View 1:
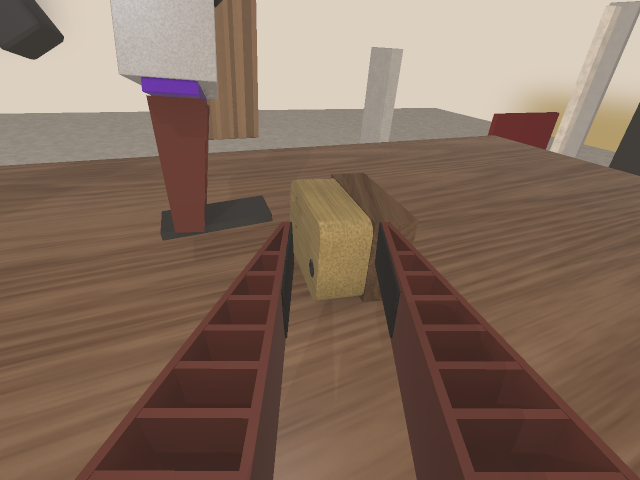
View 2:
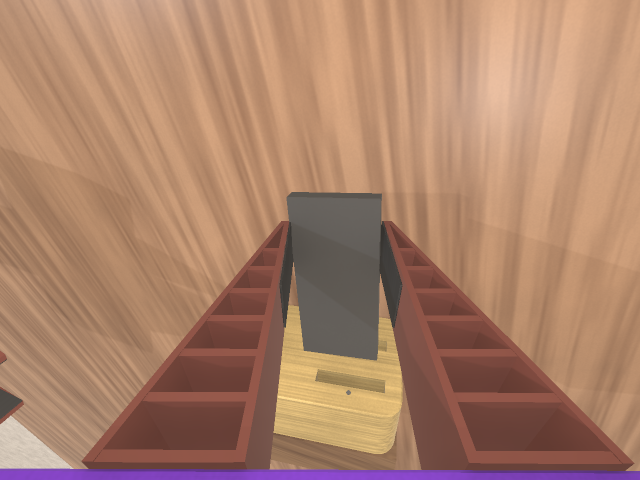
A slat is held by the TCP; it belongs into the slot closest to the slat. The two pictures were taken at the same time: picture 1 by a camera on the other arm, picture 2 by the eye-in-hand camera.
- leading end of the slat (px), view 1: (267, 207)
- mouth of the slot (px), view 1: (296, 205)
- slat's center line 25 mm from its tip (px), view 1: (230, 213)
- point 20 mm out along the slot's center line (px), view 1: (269, 207)
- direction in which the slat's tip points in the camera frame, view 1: [0.94, -0.19, 0.26]
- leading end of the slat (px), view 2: (340, 351)
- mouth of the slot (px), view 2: (350, 380)
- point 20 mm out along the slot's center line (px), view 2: (351, 352)
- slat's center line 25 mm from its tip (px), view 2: (338, 302)
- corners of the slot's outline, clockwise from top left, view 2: (317, 369), (385, 380), (384, 393), (315, 381)
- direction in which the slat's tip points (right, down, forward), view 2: [0.06, 0.89, 0.45]
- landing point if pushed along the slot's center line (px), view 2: (339, 382)
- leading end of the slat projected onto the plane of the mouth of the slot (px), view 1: (298, 206)

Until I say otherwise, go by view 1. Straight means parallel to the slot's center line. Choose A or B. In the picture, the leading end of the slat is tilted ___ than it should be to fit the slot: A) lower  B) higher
B

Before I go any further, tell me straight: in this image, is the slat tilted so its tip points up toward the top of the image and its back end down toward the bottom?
Yes

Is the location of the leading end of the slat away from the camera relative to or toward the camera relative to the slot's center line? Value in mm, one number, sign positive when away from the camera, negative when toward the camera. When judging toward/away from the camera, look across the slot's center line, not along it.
-5

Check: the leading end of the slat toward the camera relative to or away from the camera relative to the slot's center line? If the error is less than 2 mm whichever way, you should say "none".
toward

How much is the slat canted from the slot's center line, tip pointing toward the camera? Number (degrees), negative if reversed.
-1

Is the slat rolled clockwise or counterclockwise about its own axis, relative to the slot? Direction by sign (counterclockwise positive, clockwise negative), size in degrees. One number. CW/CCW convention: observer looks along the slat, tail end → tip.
-2

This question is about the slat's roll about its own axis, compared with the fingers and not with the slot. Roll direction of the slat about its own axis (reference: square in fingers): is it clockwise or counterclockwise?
clockwise

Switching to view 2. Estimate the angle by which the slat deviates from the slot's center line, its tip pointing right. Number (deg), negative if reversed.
3

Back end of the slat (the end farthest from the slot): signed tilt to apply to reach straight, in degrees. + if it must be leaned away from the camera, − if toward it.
-6°

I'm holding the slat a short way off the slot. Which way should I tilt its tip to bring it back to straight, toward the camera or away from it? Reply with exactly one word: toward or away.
away
